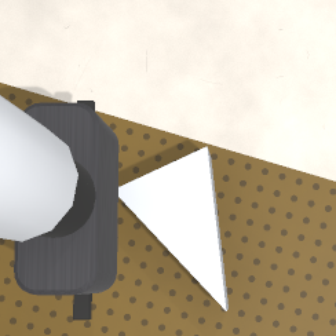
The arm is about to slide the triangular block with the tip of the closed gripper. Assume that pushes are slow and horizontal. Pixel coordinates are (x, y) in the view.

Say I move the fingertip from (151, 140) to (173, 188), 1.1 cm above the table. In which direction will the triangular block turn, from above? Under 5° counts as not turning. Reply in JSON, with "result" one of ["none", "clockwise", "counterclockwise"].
{"result": "none"}
